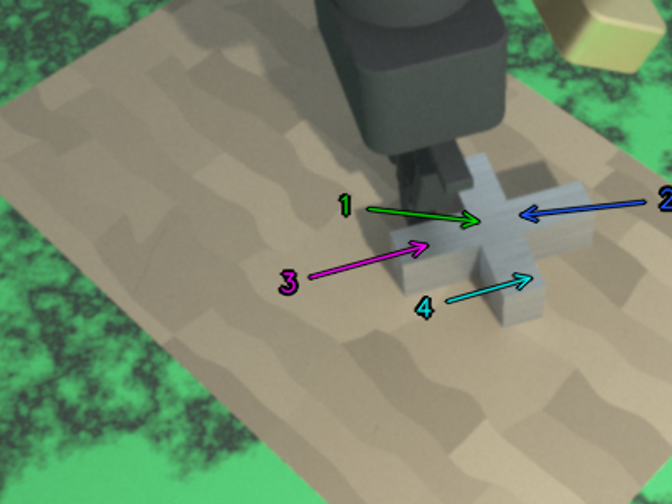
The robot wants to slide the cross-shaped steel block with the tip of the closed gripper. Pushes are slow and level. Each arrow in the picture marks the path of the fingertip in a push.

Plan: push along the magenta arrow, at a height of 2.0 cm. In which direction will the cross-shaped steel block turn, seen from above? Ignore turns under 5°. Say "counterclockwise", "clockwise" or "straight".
straight
